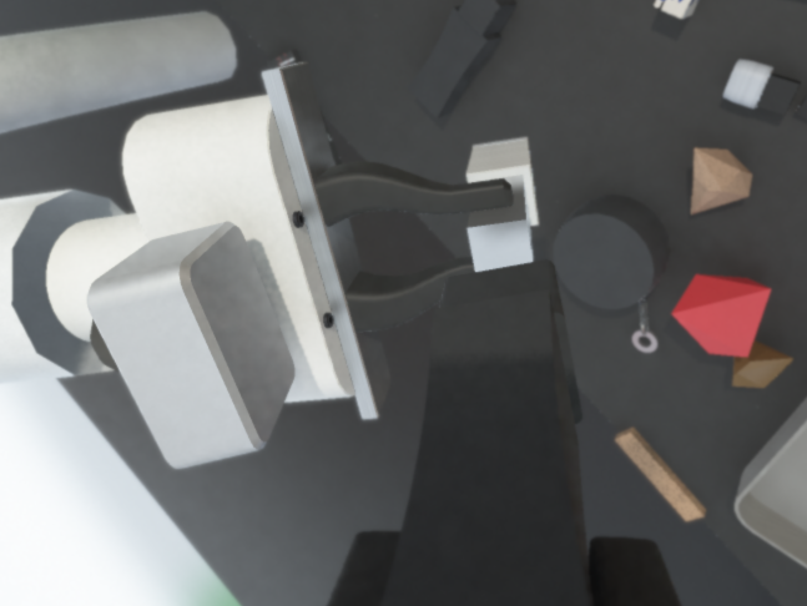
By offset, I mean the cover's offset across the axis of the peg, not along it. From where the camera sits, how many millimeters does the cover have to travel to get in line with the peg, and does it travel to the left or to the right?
2.0 mm, to the left

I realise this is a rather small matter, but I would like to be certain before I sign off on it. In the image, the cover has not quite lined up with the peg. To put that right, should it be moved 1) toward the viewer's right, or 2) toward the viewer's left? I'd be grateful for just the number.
2

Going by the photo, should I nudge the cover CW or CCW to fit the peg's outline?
Nudge it 2.6° CW.

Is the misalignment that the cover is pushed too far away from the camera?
No

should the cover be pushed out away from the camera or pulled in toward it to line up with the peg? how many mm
pushed out away from the camera, 2.7 mm

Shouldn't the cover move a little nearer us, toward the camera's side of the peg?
No
